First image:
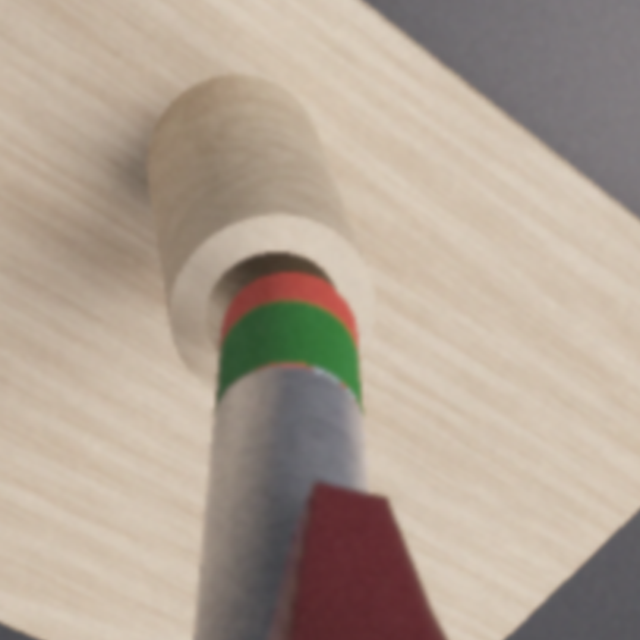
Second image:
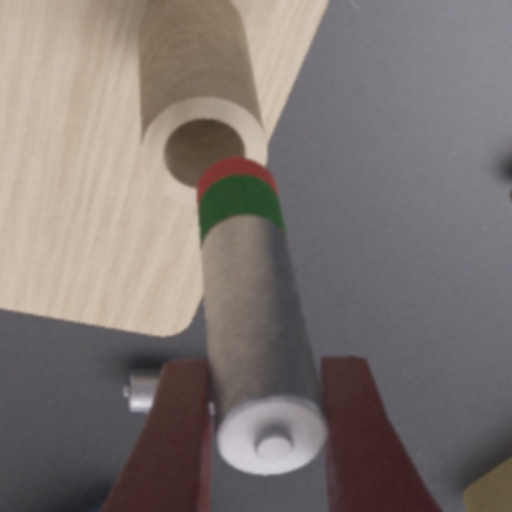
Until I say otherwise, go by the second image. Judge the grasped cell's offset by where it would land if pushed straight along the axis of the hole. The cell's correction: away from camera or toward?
Away from the camera.
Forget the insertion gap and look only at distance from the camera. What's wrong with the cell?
Too close to the camera.
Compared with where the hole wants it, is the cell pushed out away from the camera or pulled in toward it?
Pulled in
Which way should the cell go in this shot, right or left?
It should go left.
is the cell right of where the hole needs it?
yes
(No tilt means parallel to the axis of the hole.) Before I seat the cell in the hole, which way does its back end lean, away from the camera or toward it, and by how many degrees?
Toward the camera, by 8 degrees.
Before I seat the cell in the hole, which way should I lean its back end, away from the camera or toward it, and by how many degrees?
Away from the camera, by 8 degrees.
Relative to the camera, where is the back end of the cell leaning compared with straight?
Toward the camera
